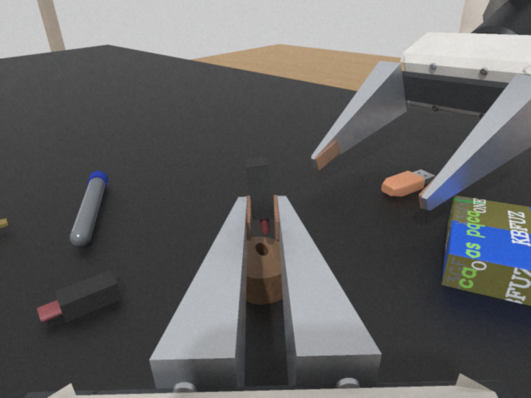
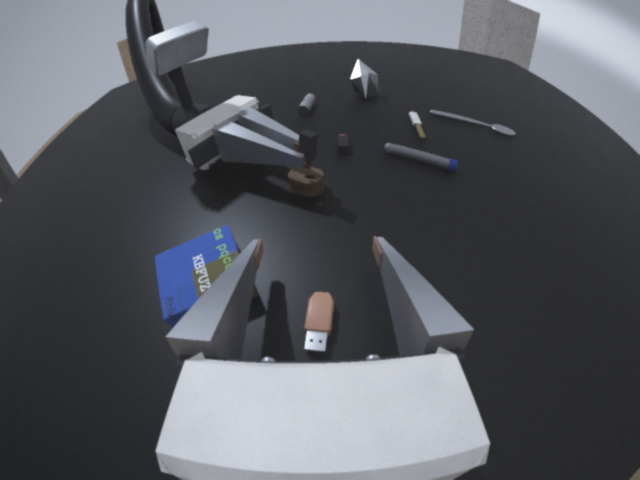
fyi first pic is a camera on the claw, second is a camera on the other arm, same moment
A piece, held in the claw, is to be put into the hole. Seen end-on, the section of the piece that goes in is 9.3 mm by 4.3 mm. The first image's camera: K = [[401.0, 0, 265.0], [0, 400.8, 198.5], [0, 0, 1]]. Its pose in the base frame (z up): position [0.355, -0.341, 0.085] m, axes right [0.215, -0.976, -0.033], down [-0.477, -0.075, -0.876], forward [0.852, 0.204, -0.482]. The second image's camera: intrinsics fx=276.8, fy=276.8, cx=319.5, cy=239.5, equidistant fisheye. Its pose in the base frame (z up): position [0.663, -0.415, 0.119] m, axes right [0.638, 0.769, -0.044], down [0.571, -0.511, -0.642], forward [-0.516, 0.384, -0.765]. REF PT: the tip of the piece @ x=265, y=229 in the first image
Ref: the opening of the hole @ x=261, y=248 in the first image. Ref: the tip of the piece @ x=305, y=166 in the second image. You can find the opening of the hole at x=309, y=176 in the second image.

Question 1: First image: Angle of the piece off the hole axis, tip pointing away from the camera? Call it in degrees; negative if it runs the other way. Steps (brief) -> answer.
If it were straight, the piece would be seen about 57° from end-on
It's seen about 63° from end-on
Its rear end leans 63 - 57 = 6° farther from the camera, so its tip points closer to the camera
Final answer: -6

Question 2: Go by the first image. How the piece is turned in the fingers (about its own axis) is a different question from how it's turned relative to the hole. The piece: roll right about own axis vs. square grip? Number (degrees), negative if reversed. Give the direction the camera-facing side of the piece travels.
1

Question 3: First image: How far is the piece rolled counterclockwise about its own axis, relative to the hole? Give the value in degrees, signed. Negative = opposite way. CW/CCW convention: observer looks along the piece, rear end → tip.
-13

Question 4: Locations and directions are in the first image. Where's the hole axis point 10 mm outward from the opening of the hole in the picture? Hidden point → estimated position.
x=260, y=231

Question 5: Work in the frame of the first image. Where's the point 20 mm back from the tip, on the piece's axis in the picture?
x=260, y=188

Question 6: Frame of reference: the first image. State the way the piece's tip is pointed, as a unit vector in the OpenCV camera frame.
[0.12, 0.92, 0.38]

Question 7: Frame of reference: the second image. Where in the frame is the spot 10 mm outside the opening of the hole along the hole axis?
x=309, y=167

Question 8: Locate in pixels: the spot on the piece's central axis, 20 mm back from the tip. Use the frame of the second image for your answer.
x=307, y=146

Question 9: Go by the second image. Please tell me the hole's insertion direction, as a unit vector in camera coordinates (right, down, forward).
[0.04, 0.64, 0.77]

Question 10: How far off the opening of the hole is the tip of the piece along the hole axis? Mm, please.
11.6 mm

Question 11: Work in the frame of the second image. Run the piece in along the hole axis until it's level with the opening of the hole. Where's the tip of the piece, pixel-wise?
x=306, y=177

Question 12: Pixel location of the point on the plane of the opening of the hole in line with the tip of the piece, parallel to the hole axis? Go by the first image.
x=266, y=250
